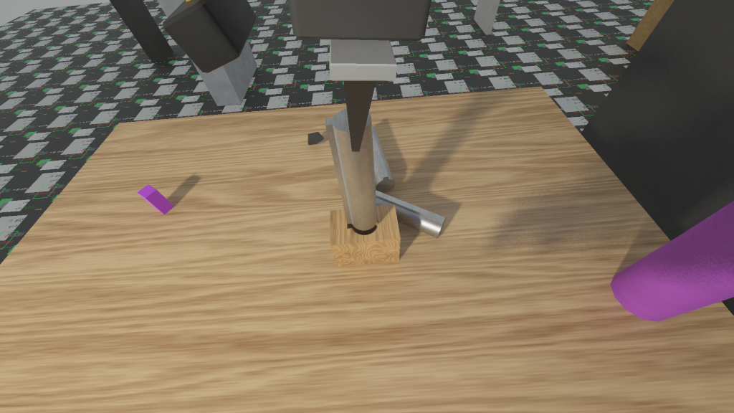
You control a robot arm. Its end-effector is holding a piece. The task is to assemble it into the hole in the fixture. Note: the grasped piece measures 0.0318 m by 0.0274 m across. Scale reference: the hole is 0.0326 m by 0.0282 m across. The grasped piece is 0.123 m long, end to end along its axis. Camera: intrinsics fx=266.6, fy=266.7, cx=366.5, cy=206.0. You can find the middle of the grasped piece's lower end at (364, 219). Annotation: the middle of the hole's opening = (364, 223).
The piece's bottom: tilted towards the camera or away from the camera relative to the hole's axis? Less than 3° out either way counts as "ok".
ok
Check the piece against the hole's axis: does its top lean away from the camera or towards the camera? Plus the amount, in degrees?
0°
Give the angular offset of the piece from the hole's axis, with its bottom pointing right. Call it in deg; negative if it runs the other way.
0
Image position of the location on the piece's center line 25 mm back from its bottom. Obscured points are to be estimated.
(362, 205)
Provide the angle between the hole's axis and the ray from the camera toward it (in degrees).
34°
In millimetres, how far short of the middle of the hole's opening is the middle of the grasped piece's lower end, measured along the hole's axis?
7.3 mm
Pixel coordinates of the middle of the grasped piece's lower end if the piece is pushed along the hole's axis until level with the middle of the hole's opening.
(364, 223)
